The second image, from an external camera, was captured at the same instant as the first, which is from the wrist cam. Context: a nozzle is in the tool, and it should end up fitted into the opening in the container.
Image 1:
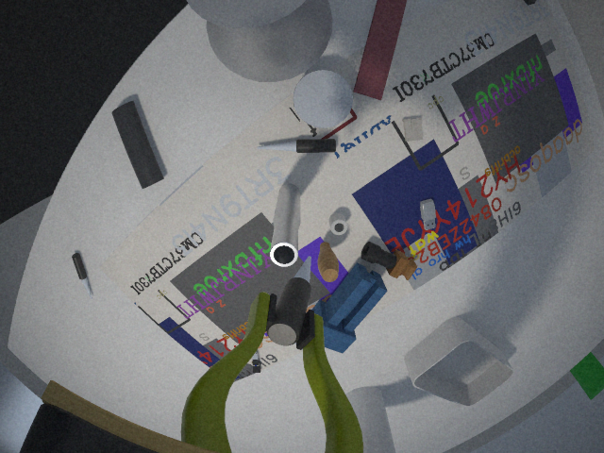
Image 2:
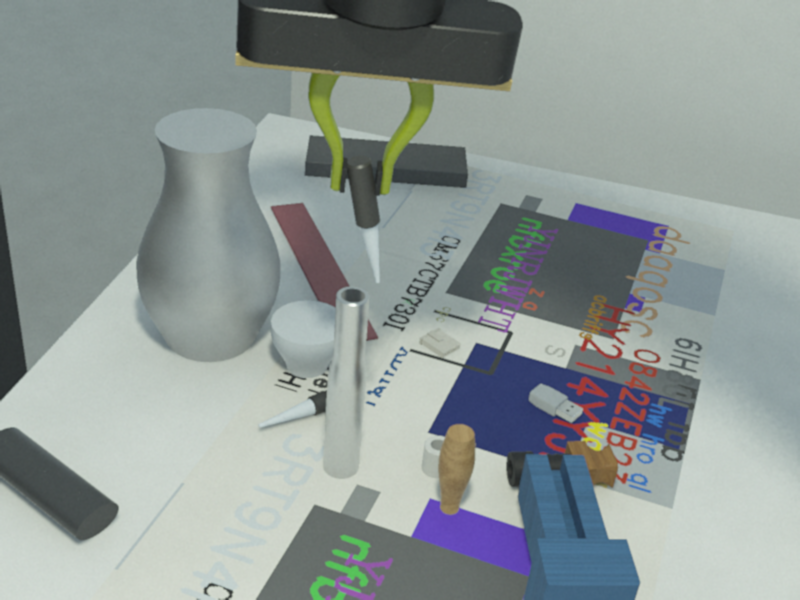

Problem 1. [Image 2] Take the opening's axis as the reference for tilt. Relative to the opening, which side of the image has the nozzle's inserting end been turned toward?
Right
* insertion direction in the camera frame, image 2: [-0.08, 0.82, 0.57]
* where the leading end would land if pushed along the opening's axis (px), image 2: x=377, y=287
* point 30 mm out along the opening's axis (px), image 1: x=281, y=284
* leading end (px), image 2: x=377, y=281
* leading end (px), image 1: x=309, y=257
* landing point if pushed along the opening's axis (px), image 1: x=309, y=254
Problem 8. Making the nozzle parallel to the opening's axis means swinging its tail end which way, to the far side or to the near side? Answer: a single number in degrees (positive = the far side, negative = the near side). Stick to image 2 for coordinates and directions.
+1
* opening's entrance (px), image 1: x=284, y=255
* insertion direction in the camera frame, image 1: [-0.02, -0.40, 0.91]
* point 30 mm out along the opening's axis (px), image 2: x=356, y=245
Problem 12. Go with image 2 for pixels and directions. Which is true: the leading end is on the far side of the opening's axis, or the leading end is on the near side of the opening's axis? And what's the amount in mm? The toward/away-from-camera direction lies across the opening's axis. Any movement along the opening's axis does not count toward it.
far side, 8.7 mm
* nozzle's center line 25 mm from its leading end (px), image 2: x=371, y=240
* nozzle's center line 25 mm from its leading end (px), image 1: x=302, y=277
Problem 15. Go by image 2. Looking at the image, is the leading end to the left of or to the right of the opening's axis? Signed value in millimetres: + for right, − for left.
+12.0
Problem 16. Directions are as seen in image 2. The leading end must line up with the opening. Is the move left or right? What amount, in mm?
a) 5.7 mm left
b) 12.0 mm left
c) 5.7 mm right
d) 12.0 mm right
b
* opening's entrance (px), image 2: x=353, y=295
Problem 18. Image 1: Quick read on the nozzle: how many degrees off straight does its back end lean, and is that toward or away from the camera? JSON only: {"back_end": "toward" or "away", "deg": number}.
{"back_end": "toward", "deg": 6}
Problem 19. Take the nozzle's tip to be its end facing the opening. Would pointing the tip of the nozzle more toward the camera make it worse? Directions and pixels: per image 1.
No
